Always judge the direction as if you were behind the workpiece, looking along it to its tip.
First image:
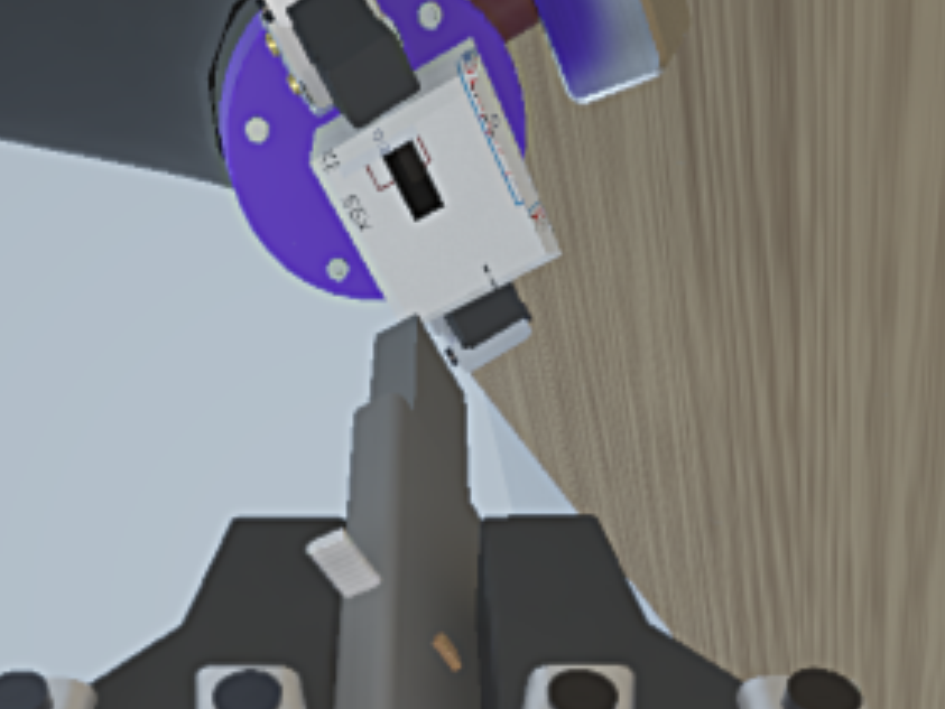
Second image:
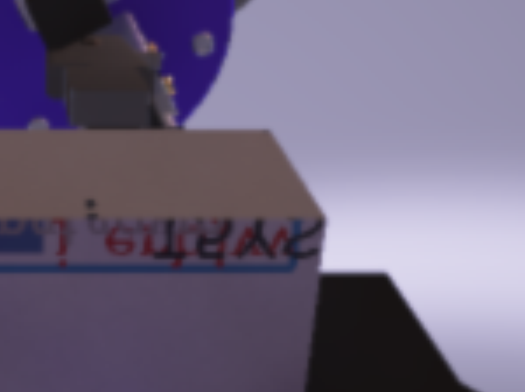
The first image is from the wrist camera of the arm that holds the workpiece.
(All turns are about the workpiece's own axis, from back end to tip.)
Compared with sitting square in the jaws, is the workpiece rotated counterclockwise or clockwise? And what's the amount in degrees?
Counterclockwise, 29°

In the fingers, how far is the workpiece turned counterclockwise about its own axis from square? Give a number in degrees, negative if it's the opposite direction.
29
